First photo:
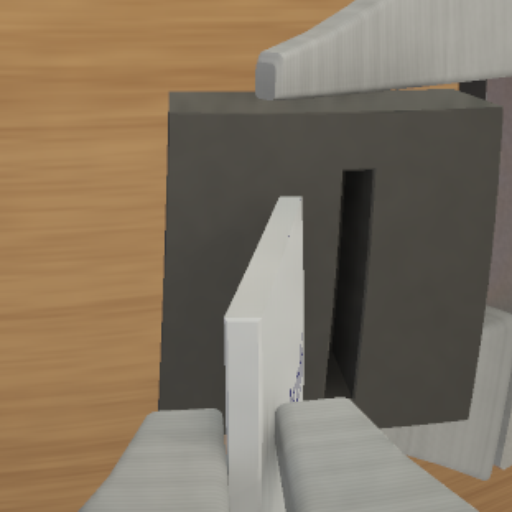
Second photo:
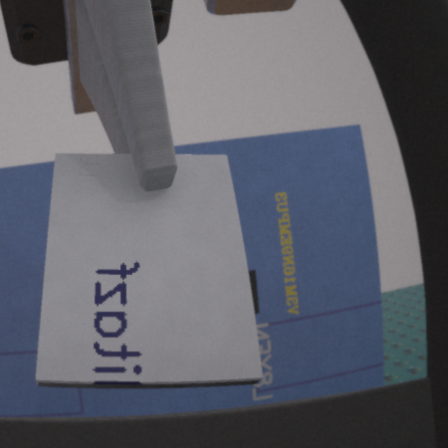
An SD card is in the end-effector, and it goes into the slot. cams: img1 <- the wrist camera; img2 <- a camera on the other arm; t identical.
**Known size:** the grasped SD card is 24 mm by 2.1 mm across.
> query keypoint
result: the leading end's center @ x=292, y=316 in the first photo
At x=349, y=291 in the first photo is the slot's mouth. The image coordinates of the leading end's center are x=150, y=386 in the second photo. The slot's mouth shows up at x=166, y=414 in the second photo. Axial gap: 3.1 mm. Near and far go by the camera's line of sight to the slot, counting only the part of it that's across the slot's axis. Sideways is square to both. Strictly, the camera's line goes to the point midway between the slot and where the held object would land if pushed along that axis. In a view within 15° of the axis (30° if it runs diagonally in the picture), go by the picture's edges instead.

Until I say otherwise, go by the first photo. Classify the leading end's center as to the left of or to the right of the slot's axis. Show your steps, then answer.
Leading end at x=292, y=316, slot at x=349, y=291
Gap along the axis ≈ 3.1 mm
Pushed straight in, it lands at x=288, y=304
Its miss has a component of 61.2 px left
Scale that way ≈ 10.25 px/mm
Offset = 61.2 / 10.25 = 6.0 mm
Final answer: Left
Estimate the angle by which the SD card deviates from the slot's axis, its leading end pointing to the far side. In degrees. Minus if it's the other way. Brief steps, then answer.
Leading end at x=292, y=316
30 mm back along its center line: x=248, y=480
If it were straight, that would be at x=354, y=492
The difference has a component of 45.7 px to the near side
At about 12.32 px/mm, that's 45.7 / 12.32 = 3.7 mm
Its rear end leans asin(3.7 / 30) = 7° that way, so its leading end points to the far side
Final answer: 7
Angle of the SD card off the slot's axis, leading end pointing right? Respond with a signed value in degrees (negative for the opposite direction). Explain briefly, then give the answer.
Leading end at x=292, y=316
30 mm back along its center line: x=248, y=480
If it were straight, that would be at x=354, y=492
The difference has a component of 90.6 px left
At about 16.43 px/mm, that's 90.6 / 16.43 = 5.5 mm
Its rear end leans asin(5.5 / 30) = 11° that way, so its leading end points right
Final answer: 11
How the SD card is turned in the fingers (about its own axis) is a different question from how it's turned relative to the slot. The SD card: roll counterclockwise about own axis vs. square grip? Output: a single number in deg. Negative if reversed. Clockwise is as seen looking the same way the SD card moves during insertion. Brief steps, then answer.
Across its leading end, its midline runs from x=281, y=316 to x=303, y=316
Square in the fingers, that would run from x=281, y=316 to x=303, y=316
So it's rolled about 0°
Final answer: 0
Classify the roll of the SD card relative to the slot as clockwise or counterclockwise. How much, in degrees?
Counterclockwise, 4°
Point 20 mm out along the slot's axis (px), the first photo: x=400, y=380
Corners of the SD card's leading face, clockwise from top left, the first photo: x=279, y=196, x=302, y=195, x=302, y=425, x=281, y=425
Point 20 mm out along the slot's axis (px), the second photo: x=154, y=216
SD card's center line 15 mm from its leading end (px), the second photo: x=147, y=264
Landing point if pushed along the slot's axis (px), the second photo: x=151, y=415
